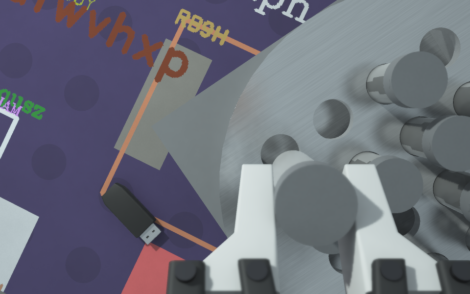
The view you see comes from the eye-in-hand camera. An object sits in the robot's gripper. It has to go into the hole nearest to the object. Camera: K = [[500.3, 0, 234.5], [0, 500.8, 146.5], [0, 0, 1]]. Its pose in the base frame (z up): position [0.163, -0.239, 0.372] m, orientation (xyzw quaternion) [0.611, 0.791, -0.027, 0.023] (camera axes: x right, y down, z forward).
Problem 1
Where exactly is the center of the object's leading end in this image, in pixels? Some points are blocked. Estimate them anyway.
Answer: (292,171)
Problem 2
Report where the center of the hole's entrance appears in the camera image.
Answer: (280,154)
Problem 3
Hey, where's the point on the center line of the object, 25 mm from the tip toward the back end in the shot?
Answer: (299,181)
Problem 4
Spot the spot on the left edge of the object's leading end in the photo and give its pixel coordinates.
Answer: (273,171)
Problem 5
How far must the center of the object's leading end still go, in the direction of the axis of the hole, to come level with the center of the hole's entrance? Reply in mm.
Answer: Hard to tell when looking along the axis: about 23 to 44 mm. A side view would help.
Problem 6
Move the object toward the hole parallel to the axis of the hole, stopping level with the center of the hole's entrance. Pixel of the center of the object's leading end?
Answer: (285,163)
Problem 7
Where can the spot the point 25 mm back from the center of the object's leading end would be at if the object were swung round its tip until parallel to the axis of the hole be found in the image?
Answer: (302,183)
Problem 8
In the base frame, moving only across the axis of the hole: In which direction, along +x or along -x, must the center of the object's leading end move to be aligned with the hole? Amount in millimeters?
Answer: 3.1 mm -x
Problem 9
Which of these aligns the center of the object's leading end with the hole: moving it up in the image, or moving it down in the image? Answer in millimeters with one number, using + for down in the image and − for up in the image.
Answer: -3.7
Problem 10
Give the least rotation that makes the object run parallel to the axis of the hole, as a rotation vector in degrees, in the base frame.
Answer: [-2, 1, 0]
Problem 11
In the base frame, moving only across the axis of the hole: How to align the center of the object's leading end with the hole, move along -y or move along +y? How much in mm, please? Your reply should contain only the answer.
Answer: 2.7 mm -y
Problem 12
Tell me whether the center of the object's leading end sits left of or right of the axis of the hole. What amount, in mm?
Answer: 1.9 mm right
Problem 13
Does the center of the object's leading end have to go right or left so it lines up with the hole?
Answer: Left
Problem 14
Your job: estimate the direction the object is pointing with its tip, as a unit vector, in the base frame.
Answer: [-0.07, -0.05, -1.00]
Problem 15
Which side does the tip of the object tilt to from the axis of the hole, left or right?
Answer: Right
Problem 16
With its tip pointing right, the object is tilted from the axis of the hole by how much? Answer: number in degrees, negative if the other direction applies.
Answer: 1.9
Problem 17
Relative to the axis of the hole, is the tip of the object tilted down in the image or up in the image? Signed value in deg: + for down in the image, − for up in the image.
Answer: 1.2
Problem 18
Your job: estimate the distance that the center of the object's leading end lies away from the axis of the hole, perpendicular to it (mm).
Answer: 4.1
